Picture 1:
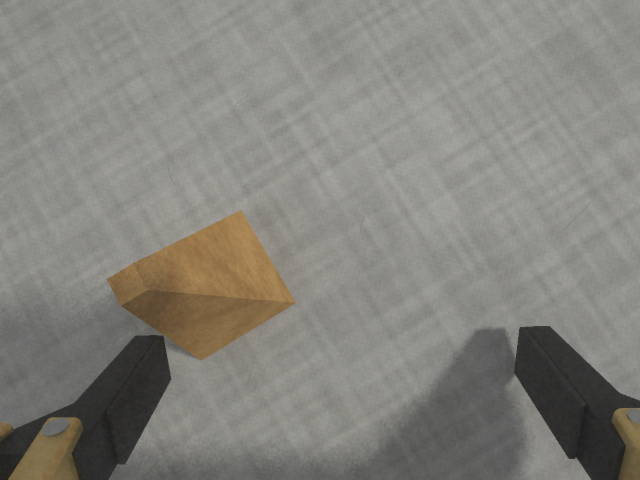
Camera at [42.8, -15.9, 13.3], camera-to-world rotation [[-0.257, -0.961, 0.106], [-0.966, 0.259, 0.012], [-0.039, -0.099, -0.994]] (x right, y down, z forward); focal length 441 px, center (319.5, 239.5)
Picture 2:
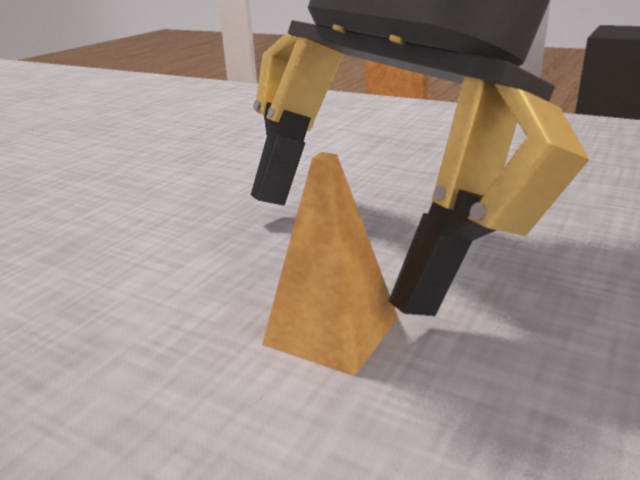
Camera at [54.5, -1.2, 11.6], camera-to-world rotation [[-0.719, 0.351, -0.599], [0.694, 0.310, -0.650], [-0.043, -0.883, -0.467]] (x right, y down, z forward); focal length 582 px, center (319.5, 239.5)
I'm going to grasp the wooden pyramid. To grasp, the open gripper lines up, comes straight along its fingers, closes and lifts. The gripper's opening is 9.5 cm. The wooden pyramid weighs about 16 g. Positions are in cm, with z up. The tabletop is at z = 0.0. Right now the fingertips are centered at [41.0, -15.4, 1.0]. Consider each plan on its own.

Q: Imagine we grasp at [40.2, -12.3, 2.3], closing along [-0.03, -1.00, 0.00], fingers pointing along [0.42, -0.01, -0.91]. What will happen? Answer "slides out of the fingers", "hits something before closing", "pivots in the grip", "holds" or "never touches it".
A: never touches it

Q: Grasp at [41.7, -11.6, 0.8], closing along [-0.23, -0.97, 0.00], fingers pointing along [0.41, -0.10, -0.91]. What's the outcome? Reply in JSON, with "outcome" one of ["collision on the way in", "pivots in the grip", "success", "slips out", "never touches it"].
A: {"outcome": "slips out"}

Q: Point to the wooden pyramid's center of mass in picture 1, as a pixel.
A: [203, 284]

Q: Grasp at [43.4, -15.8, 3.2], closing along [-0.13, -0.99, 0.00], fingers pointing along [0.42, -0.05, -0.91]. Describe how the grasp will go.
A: It's held firmly, and lifts cleanly.

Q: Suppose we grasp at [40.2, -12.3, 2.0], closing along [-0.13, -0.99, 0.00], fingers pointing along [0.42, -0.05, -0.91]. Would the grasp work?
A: No.

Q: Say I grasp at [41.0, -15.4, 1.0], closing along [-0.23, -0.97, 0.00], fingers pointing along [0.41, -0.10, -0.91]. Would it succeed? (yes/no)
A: no

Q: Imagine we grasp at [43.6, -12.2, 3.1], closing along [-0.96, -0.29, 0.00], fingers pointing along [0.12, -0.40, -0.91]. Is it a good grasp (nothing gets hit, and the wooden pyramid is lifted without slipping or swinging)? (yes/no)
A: yes

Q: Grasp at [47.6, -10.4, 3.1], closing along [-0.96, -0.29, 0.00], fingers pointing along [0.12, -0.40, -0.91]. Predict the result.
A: A finger hits the wooden pyramid on the way in.

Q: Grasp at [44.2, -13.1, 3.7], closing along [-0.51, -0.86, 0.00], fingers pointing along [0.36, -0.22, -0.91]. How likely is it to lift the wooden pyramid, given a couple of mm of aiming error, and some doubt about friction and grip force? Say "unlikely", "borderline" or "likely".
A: borderline
